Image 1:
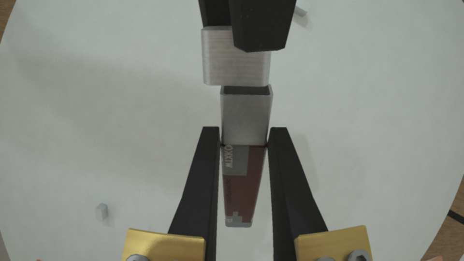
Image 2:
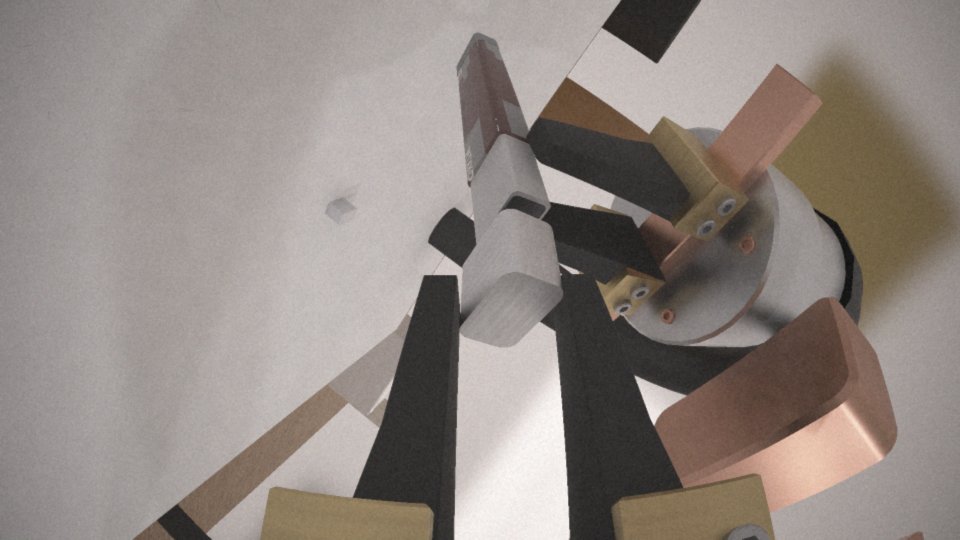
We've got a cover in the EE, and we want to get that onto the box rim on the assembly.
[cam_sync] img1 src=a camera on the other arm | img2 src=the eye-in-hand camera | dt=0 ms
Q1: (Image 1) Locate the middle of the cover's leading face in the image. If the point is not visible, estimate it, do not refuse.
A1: (236,79)
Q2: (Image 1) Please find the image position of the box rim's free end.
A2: (246,88)
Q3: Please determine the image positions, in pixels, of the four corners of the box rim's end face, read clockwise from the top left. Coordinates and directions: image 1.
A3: (221,81), (270,83), (274,96), (219,95)
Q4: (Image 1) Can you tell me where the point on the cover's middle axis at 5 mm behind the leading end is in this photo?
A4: (236,63)
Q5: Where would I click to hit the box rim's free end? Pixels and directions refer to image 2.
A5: (512,226)
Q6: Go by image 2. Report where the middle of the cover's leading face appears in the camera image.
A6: (505,249)
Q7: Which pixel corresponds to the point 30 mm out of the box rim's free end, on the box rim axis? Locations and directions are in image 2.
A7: (537,362)
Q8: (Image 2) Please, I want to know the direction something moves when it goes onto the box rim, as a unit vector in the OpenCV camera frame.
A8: [-0.08, -0.74, 0.66]
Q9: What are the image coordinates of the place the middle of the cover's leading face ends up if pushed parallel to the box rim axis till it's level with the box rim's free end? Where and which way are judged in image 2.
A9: (503,238)
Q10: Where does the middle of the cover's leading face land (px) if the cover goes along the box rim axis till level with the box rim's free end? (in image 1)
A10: (236,88)
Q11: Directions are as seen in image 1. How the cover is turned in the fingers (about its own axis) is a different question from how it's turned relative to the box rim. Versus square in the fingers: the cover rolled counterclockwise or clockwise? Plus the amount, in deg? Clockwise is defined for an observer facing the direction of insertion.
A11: Clockwise, 28 degrees
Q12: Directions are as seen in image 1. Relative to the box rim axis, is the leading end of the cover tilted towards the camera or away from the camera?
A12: Towards
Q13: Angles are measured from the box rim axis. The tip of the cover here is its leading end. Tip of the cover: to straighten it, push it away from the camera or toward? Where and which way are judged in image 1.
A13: Away
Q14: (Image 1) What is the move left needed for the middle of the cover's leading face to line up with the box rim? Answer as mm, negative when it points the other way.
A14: -3.4
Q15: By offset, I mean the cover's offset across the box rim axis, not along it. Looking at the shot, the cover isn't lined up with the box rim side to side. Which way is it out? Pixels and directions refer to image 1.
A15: Left
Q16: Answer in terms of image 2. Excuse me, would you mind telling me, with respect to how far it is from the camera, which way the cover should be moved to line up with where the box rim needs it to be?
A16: Nearer the camera
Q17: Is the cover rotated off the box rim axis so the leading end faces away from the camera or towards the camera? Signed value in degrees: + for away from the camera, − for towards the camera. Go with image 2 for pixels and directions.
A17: +3
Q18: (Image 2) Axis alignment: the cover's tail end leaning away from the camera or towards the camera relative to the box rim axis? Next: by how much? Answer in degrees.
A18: Towards, 3 degrees
